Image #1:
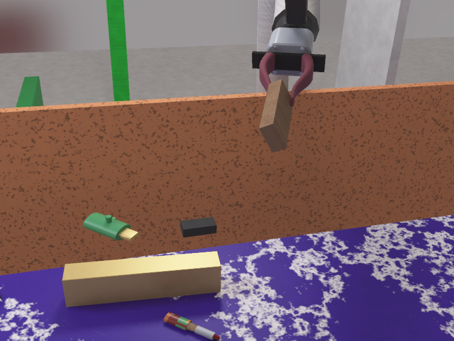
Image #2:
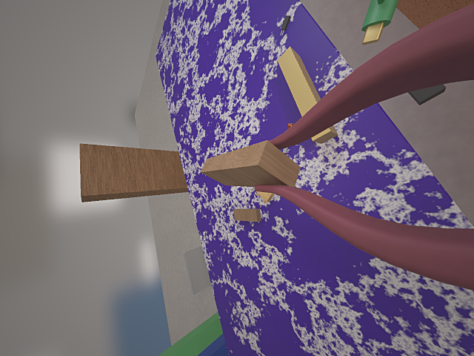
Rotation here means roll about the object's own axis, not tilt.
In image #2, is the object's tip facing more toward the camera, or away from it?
Away
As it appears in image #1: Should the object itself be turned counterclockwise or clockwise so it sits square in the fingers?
Clockwise
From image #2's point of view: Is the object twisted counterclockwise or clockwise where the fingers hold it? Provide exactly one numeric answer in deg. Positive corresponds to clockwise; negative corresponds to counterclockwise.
+26
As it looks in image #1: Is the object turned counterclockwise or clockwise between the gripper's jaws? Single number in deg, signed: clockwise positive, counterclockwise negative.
-26
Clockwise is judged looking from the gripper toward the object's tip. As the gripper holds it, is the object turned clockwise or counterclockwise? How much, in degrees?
26° clockwise
